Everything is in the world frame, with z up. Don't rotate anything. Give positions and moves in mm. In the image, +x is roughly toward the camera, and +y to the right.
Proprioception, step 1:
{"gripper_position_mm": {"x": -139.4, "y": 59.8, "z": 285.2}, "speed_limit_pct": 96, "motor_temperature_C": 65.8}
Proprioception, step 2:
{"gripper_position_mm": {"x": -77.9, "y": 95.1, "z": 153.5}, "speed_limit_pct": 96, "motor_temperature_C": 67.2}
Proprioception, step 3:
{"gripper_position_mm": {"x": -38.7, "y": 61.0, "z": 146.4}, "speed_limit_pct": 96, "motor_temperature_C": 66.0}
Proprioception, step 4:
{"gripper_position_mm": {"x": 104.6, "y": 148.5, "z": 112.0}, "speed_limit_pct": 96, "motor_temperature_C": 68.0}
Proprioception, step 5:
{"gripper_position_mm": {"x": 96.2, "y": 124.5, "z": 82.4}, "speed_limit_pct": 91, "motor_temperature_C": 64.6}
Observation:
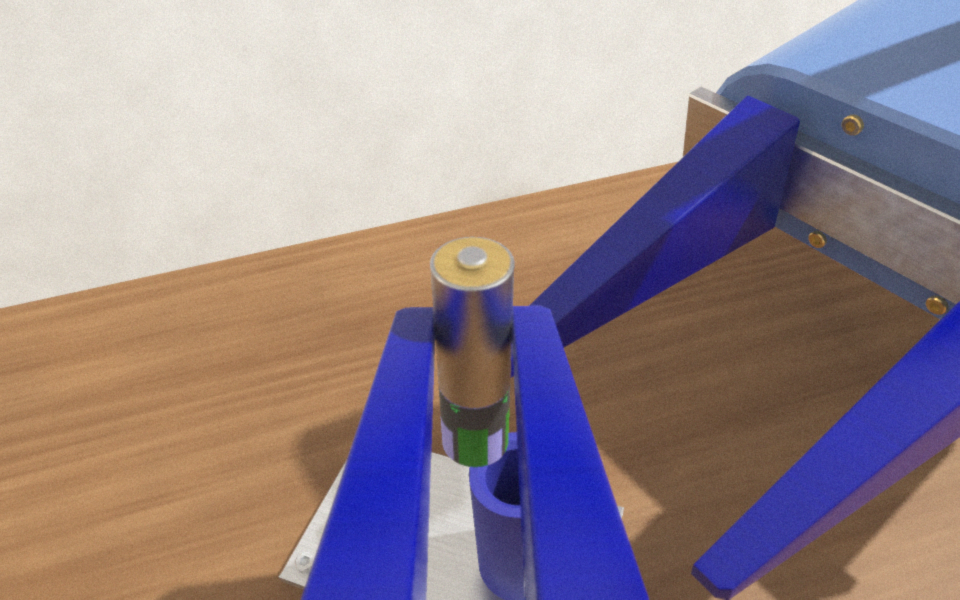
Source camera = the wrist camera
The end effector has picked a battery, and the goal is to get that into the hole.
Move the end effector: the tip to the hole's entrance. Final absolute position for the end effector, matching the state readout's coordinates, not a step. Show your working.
Now at {"x": 96.2, "y": 124.5, "z": 82.4}
Move by {"x": 0.9, "y": 8.9, "z": -11.9}
x: 96.2 + 0.9 = 97.1
y: 124.5 + 8.9 = 133.4
z: 82.4 - 11.9 = 70.5
Answer: {"x": 97.1, "y": 133.4, "z": 70.5}
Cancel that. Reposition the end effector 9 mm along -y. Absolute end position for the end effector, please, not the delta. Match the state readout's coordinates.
{"x": 96.2, "y": 115.5, "z": 82.4}
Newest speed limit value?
91%
